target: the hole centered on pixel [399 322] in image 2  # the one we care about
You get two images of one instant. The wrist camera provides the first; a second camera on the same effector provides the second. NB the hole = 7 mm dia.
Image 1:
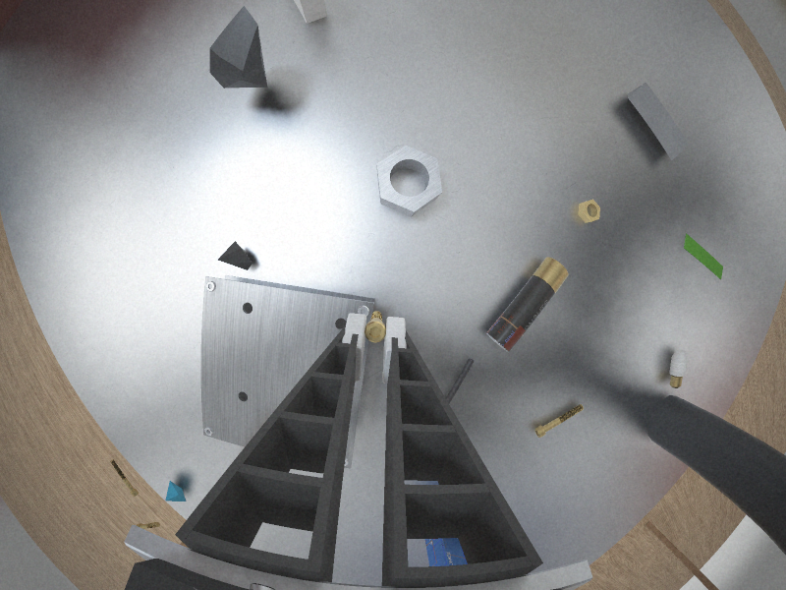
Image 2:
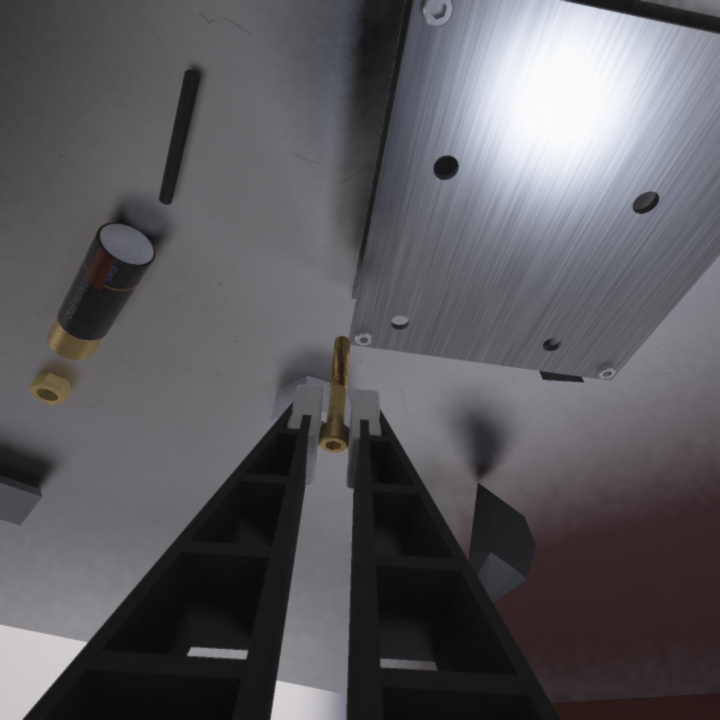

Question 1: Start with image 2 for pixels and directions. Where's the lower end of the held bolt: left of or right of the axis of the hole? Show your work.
Tip at [342, 341], hole at [399, 322]
Gap along the axis ≈ 5.0 mm
Pushed straight in, it lands at [343, 331]
Its miss has a component of 56.0 px left
Scale that way ≈ 2.67 px/mm
Offset = 56.0 / 2.67 = 21.0 mm
Answer: left
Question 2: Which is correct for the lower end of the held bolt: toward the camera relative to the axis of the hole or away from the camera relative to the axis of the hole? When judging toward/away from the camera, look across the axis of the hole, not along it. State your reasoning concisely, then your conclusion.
Image 2: tip at [342, 341], hole at [399, 322]
Image 1: tip at [376, 316], hole at [341, 324]
Let g be the gap along the axis, d the offset away from image 2's camera, and s the offset to the right in image 2
s ≈ -21.0 mm
In image 2 it looks 6.1 mm out along the axis: 0.68 g + 0.73 d + 0.07 s = 6.1
In image 1 it looks -15.1 mm out along the axis: 0.21 g - 0.8 d + 0.55 s = -15.1
Solving: g = 5.0 mm, d = 5.7 mm
Answer: away
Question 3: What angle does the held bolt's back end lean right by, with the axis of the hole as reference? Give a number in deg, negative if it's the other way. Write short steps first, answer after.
Tip at [342, 341]
30 mm back along its center line: [336, 405]
If it were straight, that would be at [336, 405]
The difference has a component of 0.3 px right
At about 3.05 px/mm, that's 0.3 / 3.05 = 0.1 mm
Its back end leans asin(0.1 / 30) = 0° that way
Answer: 0
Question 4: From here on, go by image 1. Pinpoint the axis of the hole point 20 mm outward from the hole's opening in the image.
[336, 330]
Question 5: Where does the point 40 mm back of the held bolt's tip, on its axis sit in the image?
[375, 329]
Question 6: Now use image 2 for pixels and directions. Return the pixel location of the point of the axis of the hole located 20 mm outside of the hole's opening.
[400, 362]
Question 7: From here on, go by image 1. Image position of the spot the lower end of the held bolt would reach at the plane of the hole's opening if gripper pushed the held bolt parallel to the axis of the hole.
[376, 314]
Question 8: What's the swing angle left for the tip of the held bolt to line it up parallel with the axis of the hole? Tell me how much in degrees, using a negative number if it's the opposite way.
0
